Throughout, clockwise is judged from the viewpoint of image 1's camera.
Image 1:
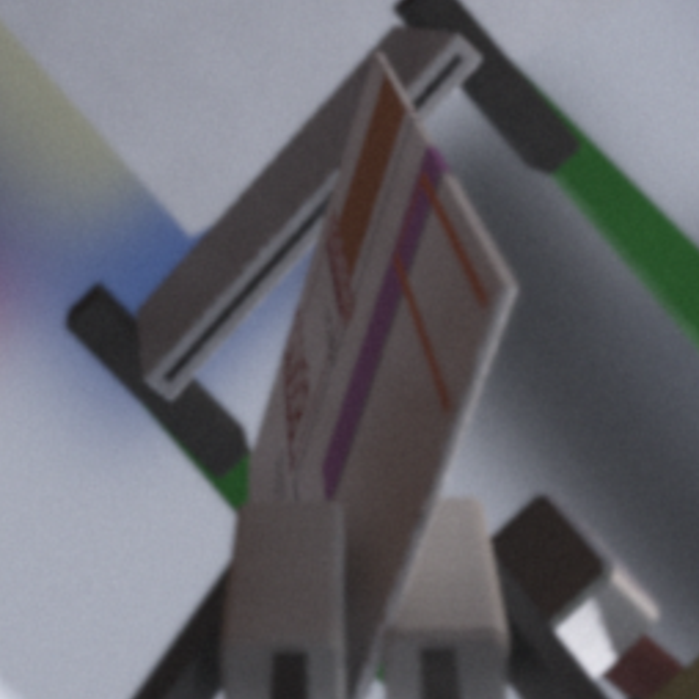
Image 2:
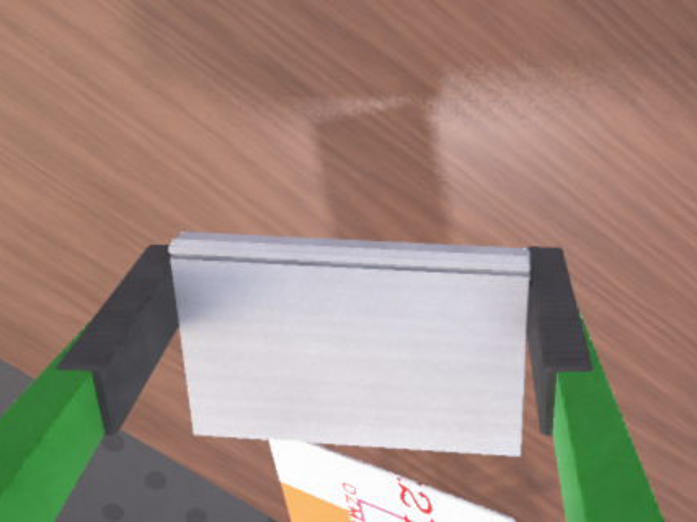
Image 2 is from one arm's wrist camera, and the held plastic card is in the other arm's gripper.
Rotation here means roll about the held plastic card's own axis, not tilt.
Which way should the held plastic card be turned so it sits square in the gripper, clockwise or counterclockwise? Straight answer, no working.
Counterclockwise
